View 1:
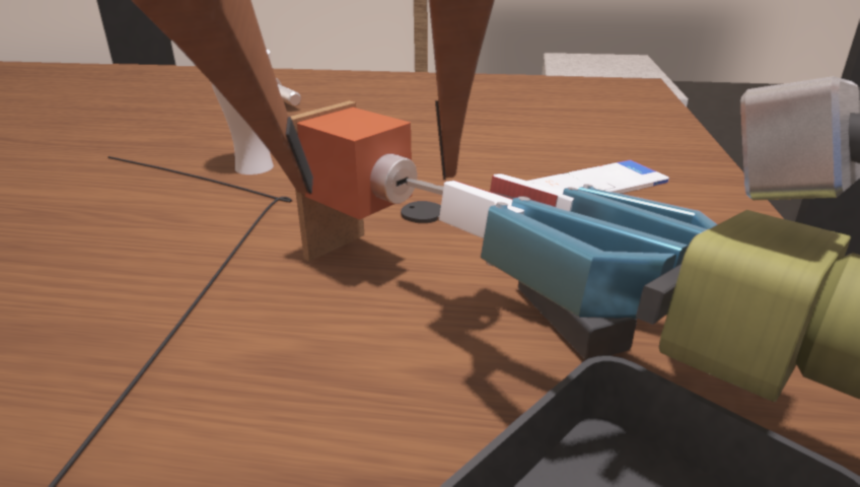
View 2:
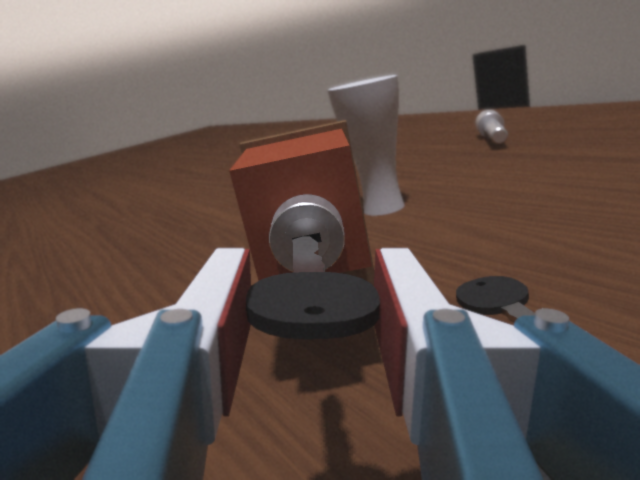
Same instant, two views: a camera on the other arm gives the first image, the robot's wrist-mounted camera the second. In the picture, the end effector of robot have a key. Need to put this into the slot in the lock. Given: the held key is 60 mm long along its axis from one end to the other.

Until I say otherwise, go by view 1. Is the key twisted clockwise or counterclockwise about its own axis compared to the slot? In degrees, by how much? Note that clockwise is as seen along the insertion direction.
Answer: 12° clockwise

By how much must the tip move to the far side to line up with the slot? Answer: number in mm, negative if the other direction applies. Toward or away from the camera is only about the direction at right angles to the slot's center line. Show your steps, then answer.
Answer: View 1: tip at (407, 181), slot at (402, 181)
View 2: tip at (306, 240), slot at (306, 240)
Let g be the gap along the axis, d the offset away from view 1's camera, and s the offset downward in view 1
s ≈ -1.1 mm
In view 1 it looks 2.7 mm out along the axis: 0.76 g + 0.65 d = 2.7
In view 2 it looks -0.2 mm across the axis (right is positive): 0.96 d - 0.28 s = -0.2
Solving: g = 4.0 mm, d = -0.5 mm
So: 0.5

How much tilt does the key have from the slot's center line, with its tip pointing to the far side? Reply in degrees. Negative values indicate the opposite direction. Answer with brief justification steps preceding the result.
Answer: If it were straight, the key would be seen about 50° from end-on
It's seen about 51° from end-on
Its rear end leans 51 - 50 = 1° to the far side, so its tip points to the near side
So: -1

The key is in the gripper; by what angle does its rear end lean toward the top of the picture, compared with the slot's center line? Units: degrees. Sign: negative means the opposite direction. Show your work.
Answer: Tip at (407, 181)
10 mm back along its center line: (423, 185)
If it were straight, that would be at (423, 186)
The difference has a component of 1.2 px toward the top of the picture
At about 2.09 px/mm, that's 1.2 / 2.09 = 0.6 mm
Its rear end leans asin(0.6 / 10) = 3° that way, so its tip points toward the bottom of the picture
So: 3

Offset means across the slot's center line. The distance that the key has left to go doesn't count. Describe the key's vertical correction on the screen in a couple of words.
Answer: Move it down

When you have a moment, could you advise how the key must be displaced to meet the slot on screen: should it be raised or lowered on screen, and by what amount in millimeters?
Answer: Lowered, 1.1 mm
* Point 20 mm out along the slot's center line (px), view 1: (432, 192)
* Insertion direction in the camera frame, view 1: [-0.75, -0.30, 0.59]
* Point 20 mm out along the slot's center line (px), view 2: (306, 264)
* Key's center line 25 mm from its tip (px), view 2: (309, 268)
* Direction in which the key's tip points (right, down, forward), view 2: [-0.04, -0.27, 0.96]
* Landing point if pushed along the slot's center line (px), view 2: (306, 236)
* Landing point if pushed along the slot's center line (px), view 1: (402, 179)
